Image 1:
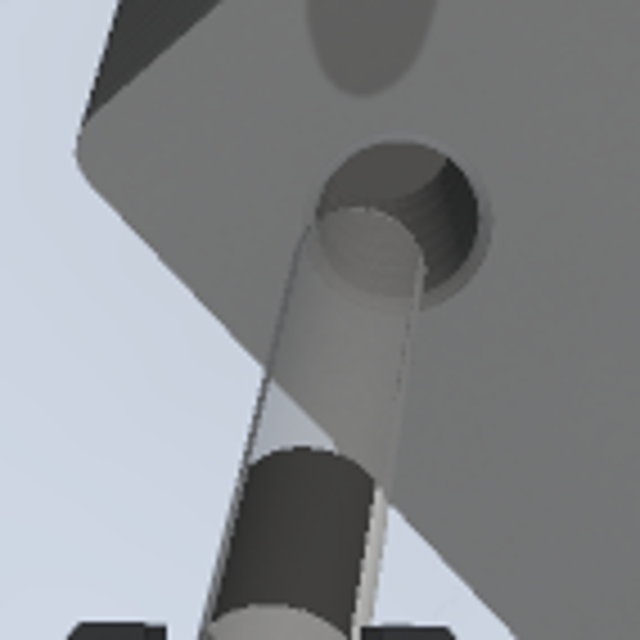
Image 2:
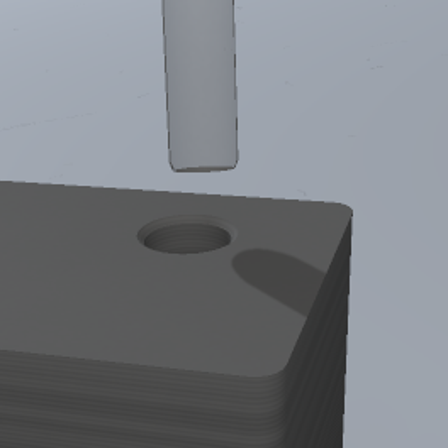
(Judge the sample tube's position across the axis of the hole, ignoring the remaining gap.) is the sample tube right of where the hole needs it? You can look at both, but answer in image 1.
no

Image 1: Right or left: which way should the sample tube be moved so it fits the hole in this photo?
right

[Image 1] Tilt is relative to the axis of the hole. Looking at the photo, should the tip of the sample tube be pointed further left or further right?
It should be pointed further left.

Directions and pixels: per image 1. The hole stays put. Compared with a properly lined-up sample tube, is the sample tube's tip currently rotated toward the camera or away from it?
The tip is rotated 11.2° toward the camera.
